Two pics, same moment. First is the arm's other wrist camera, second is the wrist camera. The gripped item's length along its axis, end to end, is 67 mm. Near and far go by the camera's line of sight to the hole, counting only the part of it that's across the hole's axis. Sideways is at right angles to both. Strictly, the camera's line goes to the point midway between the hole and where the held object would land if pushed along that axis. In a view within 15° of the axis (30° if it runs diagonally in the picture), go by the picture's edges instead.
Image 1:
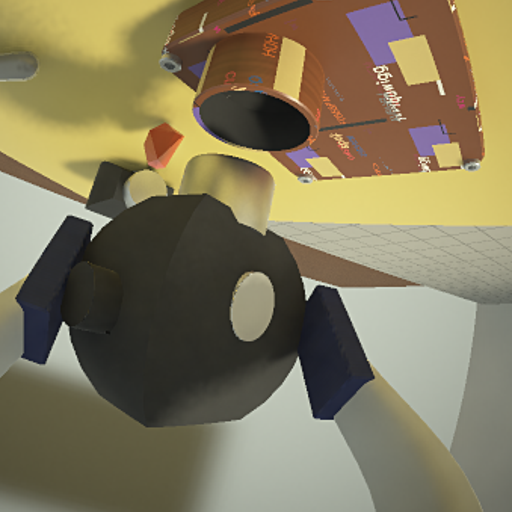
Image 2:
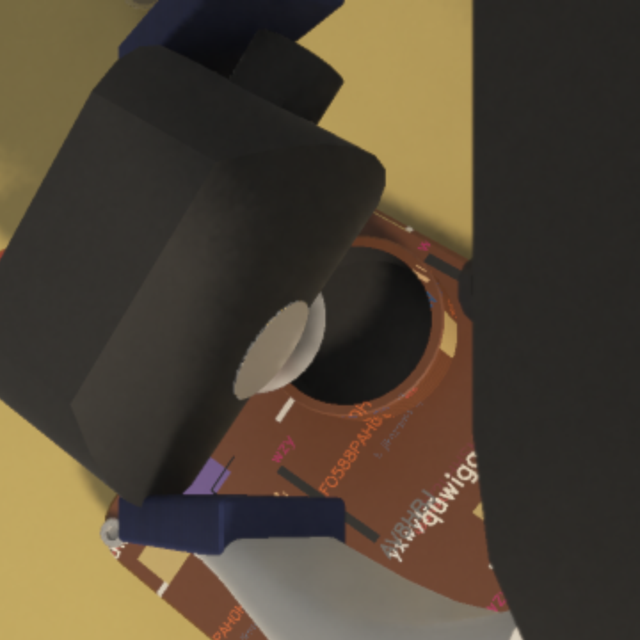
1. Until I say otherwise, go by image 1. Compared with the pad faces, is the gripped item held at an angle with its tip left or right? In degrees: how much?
0°

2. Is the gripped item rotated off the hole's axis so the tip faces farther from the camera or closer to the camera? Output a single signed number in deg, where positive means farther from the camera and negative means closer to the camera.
0

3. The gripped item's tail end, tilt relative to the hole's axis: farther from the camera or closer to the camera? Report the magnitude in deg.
0°

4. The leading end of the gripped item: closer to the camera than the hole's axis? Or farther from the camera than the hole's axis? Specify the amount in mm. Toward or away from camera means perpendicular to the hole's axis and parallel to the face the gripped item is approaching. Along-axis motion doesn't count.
13.8 mm farther

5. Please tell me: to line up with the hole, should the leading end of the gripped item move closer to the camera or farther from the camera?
Closer

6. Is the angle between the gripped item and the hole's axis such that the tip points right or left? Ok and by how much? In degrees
0°

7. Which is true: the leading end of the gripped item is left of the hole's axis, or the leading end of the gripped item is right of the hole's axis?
Left

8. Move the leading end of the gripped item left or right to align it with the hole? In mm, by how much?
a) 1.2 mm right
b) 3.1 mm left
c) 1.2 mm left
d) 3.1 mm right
d
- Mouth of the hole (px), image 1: (254, 124)
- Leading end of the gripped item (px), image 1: (231, 173)
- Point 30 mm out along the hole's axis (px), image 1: (228, 235)
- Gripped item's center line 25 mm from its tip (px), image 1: (210, 259)
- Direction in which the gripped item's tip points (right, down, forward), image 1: [0.23, -0.91, 0.34]
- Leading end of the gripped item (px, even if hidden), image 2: (257, 324)
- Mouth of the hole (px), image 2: (347, 326)
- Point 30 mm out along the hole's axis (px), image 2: (302, 299)
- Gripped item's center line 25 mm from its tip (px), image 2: (206, 302)
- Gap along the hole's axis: 9.4 mm
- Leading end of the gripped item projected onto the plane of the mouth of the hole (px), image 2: (272, 331)
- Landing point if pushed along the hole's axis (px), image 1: (238, 144)
